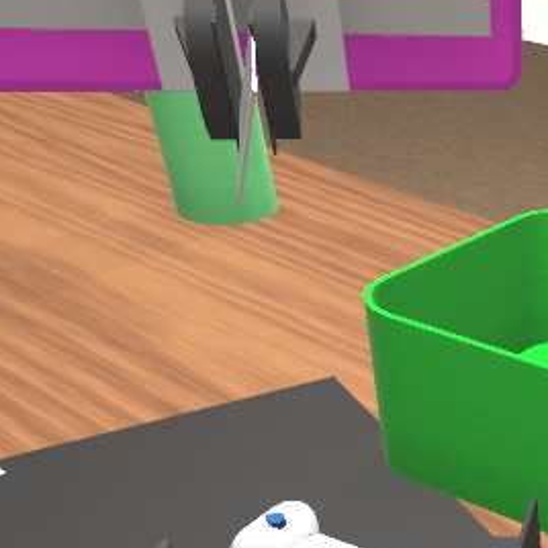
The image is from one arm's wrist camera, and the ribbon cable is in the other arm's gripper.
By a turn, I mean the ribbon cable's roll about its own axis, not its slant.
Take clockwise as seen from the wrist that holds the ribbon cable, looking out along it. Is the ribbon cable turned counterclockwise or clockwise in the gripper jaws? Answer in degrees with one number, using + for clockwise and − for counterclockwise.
-18
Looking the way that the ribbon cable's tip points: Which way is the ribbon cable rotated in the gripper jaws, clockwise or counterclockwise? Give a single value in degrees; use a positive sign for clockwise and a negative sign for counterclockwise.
-18
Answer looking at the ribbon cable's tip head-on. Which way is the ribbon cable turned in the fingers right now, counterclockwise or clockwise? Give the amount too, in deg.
18 degrees clockwise
